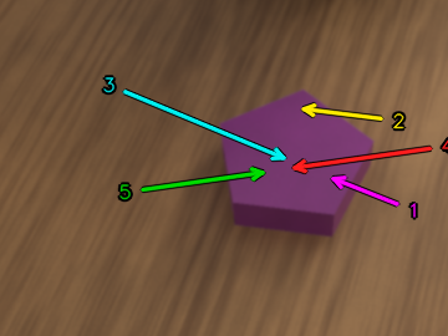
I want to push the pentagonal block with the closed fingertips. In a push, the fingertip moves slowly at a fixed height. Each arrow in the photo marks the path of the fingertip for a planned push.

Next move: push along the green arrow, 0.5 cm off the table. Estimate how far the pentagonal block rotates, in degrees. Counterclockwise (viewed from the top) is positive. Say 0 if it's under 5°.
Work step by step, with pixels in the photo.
The push goes from [142, 189] to [262, 172].
In the photo, it goes mostly right.
The center of mass is at [292, 164].
The push's line passes through the center of mass.
Pushing right, through the center of mass, slides it with almost no turn.
Answer: 0
